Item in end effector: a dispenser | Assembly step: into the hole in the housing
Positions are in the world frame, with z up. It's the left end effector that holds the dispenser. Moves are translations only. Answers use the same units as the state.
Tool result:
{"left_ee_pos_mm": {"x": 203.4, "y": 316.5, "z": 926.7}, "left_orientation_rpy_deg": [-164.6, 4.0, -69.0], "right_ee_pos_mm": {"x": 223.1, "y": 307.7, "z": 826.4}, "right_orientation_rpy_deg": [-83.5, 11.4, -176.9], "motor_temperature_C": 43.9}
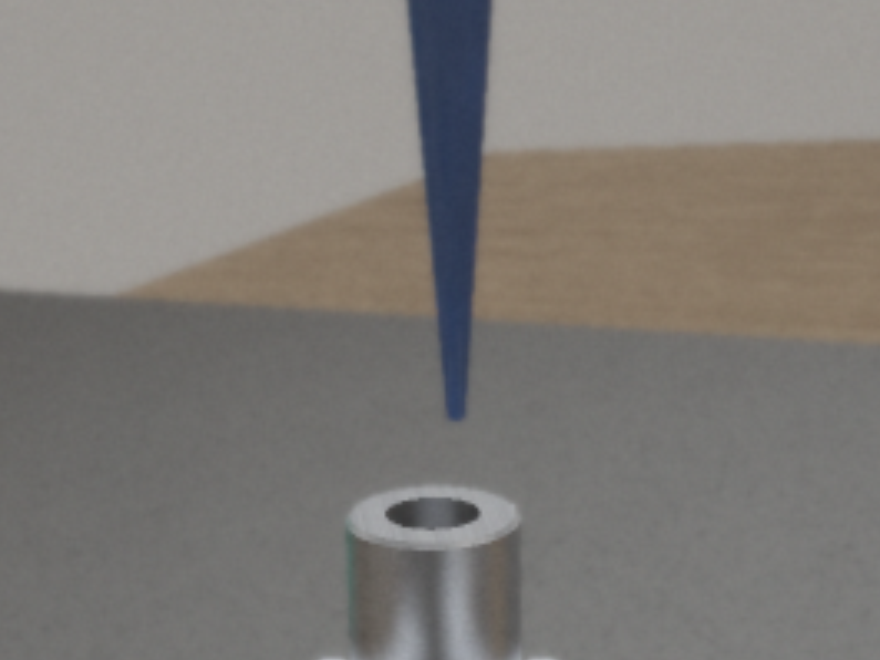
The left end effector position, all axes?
{"x": 203.4, "y": 316.5, "z": 926.7}
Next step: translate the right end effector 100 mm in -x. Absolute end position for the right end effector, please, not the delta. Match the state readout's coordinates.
{"x": 123.1, "y": 307.7, "z": 826.4}
